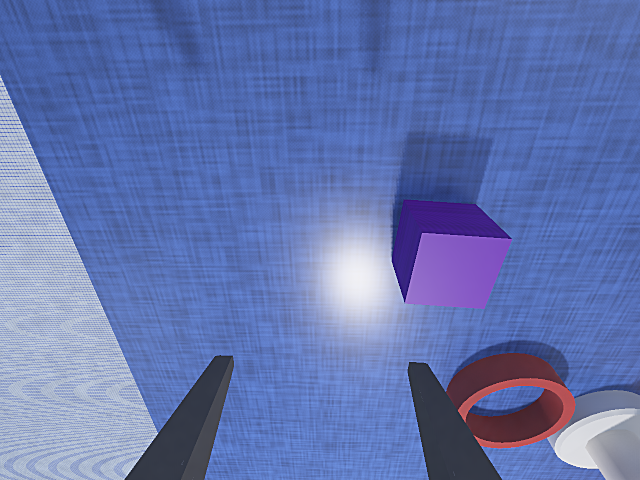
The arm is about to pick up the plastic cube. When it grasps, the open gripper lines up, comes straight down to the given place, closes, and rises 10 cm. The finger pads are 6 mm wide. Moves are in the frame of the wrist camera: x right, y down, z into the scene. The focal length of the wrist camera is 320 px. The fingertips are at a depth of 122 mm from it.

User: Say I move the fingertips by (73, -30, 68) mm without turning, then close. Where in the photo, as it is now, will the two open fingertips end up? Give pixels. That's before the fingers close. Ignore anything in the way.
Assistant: (386, 266) and (499, 270)

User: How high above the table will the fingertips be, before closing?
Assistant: 28 mm

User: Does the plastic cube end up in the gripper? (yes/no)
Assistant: yes

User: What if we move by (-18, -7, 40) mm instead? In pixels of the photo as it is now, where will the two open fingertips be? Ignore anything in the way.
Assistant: (220, 316) and (351, 320)

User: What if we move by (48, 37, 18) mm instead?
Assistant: (353, 428) and (506, 434)
